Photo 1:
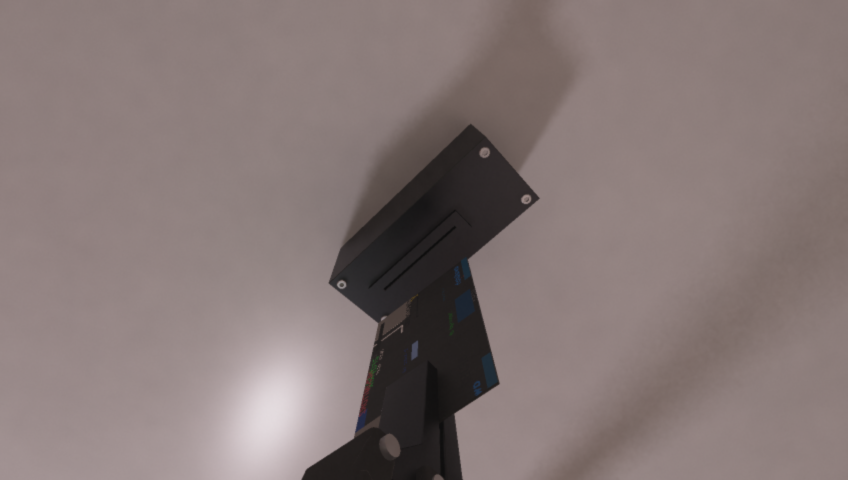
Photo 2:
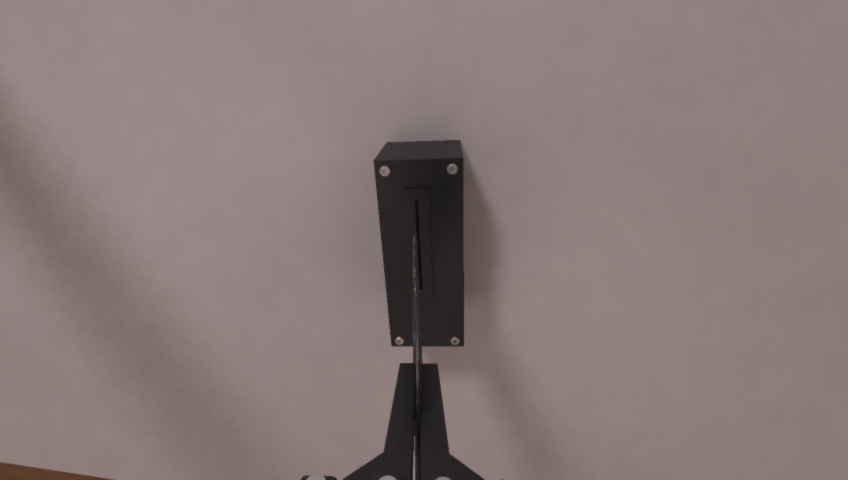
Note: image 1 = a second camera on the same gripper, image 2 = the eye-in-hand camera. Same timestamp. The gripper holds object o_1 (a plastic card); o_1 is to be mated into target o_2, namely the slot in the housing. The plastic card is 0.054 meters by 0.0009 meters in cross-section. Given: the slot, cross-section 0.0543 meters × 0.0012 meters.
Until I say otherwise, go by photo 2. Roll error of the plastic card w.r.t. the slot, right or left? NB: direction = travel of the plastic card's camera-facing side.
Right

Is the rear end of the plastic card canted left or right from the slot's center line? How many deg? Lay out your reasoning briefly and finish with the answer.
Leading end at (414, 279)
50 mm back along its center line: (416, 351)
If it were straight, that would be at (403, 350)
The difference has a component of 12.7 px right
At about 2.84 px/mm, that's 12.7 / 2.84 = 4.5 mm
Its rear end leans asin(4.5 / 50) = 5° that way, so its leading end points left
Final answer: Right, 5 degrees

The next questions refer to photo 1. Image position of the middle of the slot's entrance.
(418, 259)

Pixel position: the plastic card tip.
(421, 291)

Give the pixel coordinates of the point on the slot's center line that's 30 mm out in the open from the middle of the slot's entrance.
(421, 287)

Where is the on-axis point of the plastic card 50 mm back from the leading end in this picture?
(420, 355)

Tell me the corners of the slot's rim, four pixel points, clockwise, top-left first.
(385, 288), (453, 227), (454, 229), (386, 289)

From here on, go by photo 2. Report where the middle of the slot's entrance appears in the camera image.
(418, 247)

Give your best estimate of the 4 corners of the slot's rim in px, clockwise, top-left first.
(415, 202), (417, 201), (422, 288), (420, 289)

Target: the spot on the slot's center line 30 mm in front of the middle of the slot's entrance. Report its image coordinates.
(414, 274)

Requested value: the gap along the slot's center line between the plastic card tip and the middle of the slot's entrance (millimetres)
34.2 mm

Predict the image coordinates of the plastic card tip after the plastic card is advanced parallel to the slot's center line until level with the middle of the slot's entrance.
(418, 247)

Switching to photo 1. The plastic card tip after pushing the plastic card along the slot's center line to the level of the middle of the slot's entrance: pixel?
(419, 259)
